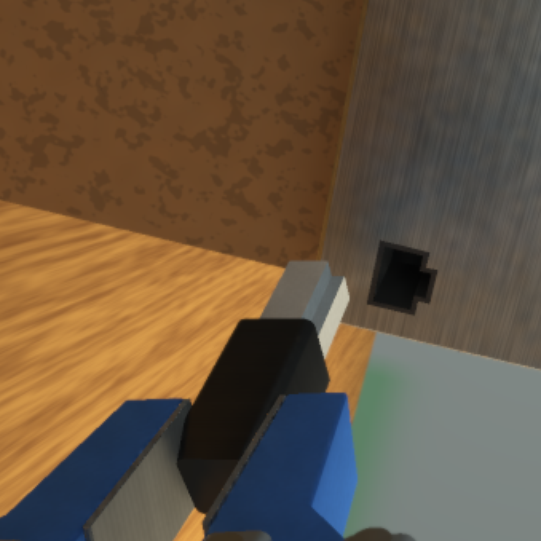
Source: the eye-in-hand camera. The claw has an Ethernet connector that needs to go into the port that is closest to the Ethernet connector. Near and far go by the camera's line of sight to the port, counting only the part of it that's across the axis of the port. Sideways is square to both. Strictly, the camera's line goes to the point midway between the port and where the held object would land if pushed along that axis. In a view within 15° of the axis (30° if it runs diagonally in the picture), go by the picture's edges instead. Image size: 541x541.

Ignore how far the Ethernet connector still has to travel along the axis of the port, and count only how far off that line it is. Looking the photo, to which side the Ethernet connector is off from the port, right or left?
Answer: Left
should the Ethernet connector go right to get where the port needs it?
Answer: yes
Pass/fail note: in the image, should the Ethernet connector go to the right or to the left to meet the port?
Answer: To the right
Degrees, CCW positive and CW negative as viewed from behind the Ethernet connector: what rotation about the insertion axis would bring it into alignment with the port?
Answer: -18°
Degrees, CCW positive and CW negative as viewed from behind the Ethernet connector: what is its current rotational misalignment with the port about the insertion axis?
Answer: 18°
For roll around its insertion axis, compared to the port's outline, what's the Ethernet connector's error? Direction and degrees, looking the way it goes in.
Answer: Counterclockwise 18°
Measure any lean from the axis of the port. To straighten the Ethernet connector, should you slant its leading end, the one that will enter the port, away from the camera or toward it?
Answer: away
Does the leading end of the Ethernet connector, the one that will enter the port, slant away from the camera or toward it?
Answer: toward
